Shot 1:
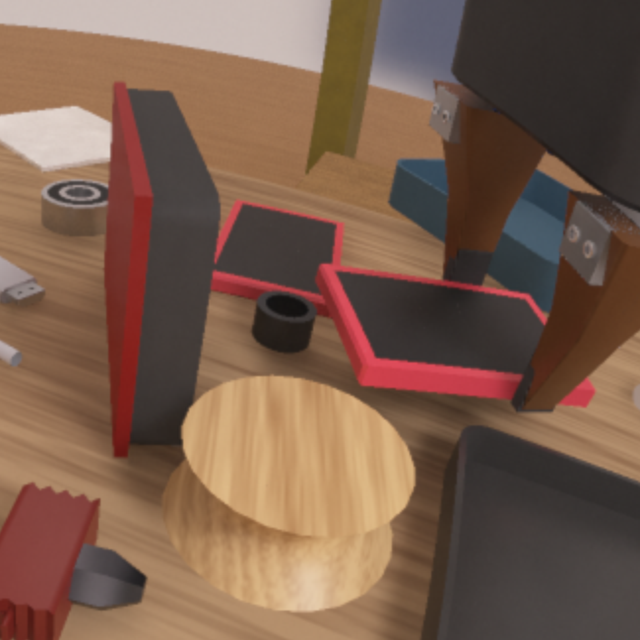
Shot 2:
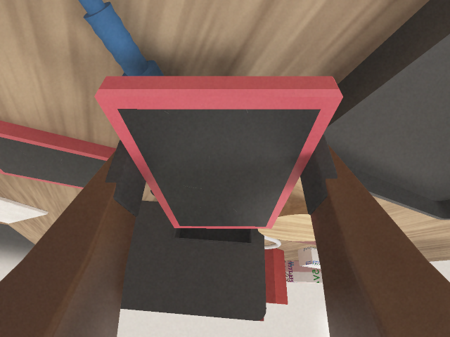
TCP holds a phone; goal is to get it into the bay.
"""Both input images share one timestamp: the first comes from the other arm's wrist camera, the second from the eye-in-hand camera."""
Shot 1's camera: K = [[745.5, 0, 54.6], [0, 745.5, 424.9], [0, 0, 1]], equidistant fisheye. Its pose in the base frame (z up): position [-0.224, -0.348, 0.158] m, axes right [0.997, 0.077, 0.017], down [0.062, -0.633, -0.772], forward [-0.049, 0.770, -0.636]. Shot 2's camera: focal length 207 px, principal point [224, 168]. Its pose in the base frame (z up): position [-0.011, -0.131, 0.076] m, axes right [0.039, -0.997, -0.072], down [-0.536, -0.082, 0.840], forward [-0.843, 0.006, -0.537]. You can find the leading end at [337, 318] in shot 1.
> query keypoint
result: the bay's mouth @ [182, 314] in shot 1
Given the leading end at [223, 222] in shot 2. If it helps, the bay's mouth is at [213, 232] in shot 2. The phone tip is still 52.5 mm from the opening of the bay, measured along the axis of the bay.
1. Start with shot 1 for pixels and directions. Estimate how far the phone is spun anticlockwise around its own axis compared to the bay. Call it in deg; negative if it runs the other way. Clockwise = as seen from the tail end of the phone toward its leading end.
4
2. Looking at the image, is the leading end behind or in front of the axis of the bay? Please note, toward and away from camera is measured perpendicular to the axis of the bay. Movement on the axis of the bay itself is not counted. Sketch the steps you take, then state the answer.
Shot 1: leading end at [337, 318], bay at [182, 314]
Shot 2: leading end at [223, 222], bay at [213, 232]
Let g be the gap along the axis, d the offset away from shot 1's camera, and s the offset downward in shot 1
s ≈ -1.8 mm
In shot 1 it looks 53.8 mm out along the axis: 0.99 g - 0.15 d = 53.8
In shot 2 it looks 4.3 mm out along the axis: 0.27 g + 0.71 d + 0.65 s = 4.3
Solving: g = 52.5 mm, d = -12.3 mm
=> in front
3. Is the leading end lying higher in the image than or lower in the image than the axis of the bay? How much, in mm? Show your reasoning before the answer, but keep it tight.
Leading end at [337, 318], bay at [182, 314]
Gap along the axis ≈ 52.5 mm
Pushed straight in, it lands at [188, 309]
Its miss has a component of 5.3 px toward the top of the picture
Scale that way ≈ 2.94 px/mm
Offset = 5.3 / 2.94 = 1.8 mm
=> higher, 1.8 mm
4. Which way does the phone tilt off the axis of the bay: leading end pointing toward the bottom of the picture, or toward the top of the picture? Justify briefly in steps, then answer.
Leading end at [337, 318]
50 mm back along its center line: [459, 333]
If it were straight, that would be at [460, 328]
The difference has a component of 4.9 px toward the bottom of the picture
At about 2.75 px/mm, that's 4.9 / 2.75 = 1.8 mm
Its tail end leans asin(1.8 / 50) = 2° that way, so its leading end points toward the top of the picture
=> up
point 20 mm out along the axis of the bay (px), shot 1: [238, 317]
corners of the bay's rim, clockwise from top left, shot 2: [177, 222], [251, 227], [251, 243], [174, 237]
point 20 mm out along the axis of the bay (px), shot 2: [212, 225]
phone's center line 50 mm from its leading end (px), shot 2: [221, 182]
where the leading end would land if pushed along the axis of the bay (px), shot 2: [224, 242]
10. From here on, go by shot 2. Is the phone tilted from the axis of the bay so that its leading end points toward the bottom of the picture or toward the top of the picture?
down
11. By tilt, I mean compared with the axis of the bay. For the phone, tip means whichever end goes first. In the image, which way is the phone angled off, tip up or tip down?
Tip down
